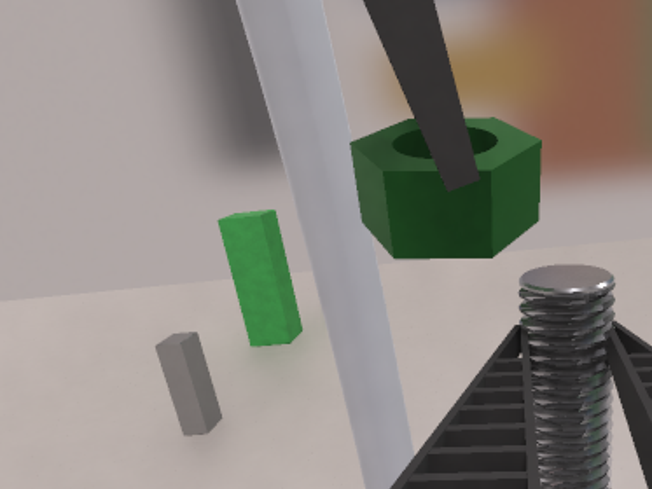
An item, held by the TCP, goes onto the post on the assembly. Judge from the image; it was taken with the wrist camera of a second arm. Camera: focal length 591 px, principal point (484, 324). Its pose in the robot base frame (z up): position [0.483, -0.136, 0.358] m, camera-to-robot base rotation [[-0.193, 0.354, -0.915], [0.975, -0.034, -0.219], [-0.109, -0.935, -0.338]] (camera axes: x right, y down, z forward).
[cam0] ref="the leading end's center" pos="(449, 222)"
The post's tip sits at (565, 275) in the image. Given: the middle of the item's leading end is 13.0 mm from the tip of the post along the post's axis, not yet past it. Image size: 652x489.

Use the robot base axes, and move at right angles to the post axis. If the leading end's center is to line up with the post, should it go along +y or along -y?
+y
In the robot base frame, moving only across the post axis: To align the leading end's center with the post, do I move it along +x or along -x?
+x
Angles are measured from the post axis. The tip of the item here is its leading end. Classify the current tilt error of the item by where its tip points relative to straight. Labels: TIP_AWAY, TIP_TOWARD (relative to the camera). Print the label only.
TIP_AWAY
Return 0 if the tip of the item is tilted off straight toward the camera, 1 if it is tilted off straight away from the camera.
1
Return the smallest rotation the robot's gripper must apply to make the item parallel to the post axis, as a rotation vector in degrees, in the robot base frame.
[5, -14, 1]
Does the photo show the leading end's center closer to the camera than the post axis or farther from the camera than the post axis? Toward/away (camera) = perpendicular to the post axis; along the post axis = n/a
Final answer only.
farther
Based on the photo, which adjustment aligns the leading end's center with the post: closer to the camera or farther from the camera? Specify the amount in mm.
closer, 7.7 mm
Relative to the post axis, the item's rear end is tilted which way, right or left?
right
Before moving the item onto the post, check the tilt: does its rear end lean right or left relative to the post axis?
right
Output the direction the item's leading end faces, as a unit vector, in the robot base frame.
[-0.23, -0.13, -0.96]
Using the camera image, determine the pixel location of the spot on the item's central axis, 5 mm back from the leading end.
(448, 204)
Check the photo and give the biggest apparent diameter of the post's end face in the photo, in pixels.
90 px
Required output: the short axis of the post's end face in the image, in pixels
24 px
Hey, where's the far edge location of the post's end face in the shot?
(561, 264)
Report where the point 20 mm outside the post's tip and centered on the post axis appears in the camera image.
(565, 192)
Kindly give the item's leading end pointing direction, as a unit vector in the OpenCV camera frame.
[0.02, 0.82, 0.57]
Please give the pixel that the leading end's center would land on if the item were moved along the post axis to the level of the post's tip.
(453, 272)
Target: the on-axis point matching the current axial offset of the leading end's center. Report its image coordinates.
(565, 222)
